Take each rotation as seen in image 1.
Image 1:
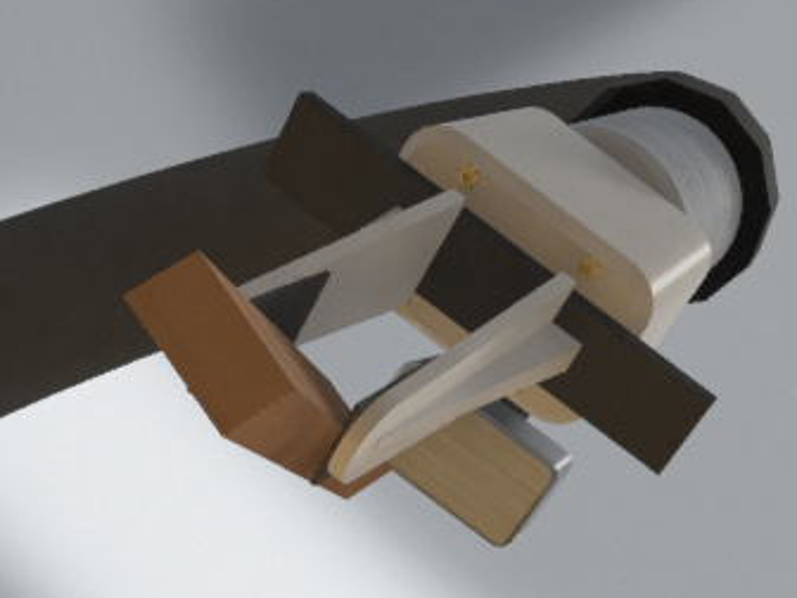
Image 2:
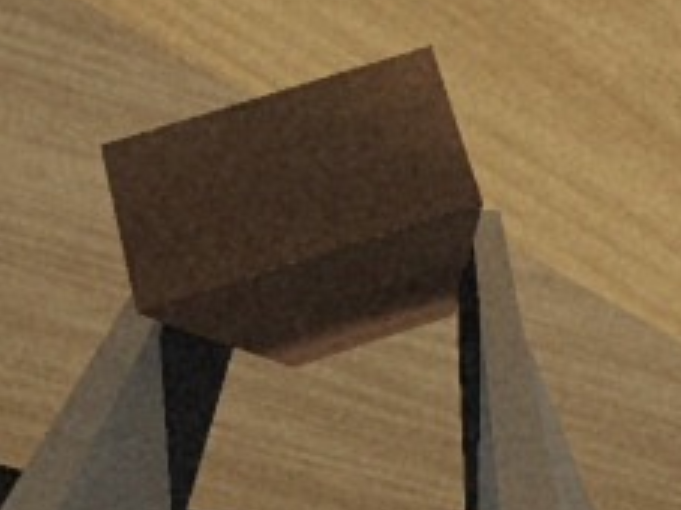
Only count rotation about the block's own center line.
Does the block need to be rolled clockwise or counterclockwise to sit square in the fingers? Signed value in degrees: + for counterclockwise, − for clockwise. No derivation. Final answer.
18
